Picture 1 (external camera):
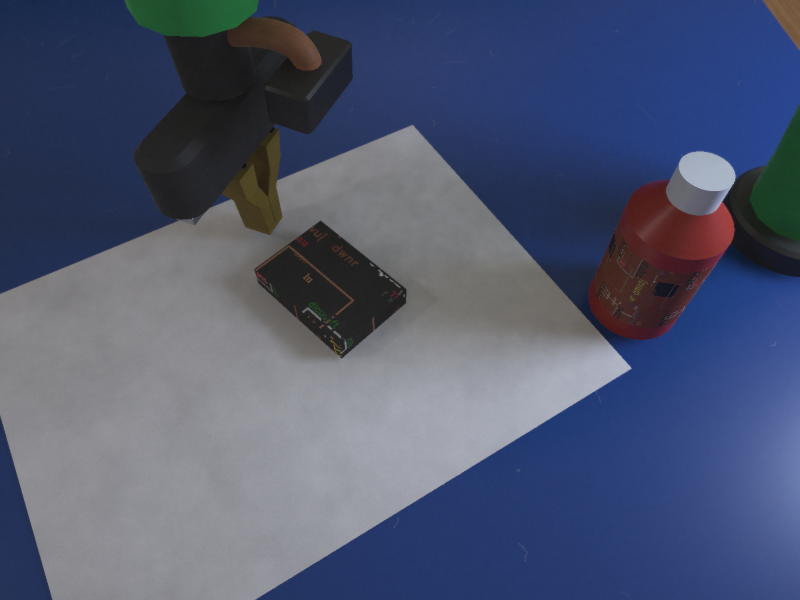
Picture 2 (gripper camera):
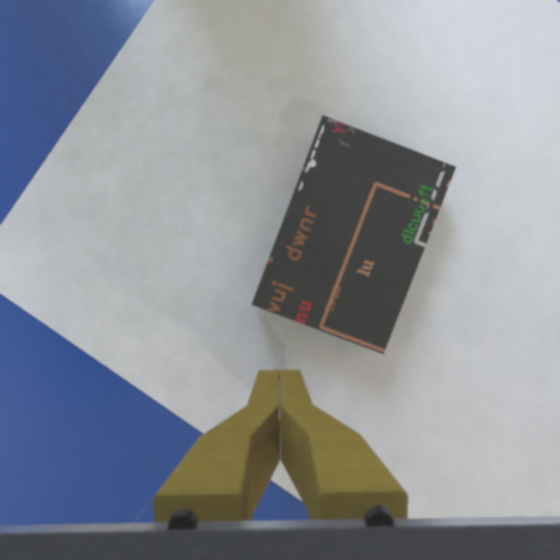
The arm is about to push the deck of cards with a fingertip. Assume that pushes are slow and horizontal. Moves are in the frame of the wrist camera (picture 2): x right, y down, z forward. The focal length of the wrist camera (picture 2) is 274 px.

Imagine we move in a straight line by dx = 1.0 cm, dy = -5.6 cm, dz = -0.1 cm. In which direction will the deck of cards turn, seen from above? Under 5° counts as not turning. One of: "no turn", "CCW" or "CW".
CW

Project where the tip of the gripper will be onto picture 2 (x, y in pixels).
(301, 266)

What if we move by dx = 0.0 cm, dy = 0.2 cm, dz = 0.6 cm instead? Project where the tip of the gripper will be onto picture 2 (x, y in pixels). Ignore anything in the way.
(279, 391)

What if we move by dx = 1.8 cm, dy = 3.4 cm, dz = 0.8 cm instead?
(318, 455)
